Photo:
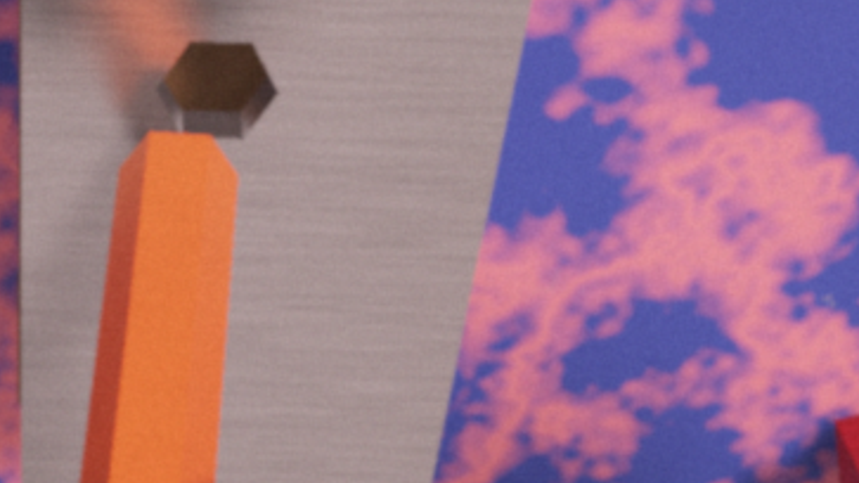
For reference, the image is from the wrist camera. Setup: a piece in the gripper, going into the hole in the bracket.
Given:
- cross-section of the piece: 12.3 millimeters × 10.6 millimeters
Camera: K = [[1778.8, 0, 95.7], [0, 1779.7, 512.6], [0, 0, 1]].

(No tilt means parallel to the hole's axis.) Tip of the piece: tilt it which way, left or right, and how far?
7° to the left
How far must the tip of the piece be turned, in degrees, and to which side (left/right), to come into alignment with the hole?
7 degrees, left
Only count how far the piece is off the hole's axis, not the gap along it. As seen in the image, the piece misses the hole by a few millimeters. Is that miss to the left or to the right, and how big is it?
To the left, 4.6 mm
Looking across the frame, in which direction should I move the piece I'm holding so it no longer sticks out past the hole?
To the right.
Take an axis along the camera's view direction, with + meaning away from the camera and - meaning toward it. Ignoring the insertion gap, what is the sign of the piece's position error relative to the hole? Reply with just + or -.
+
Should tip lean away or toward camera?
away
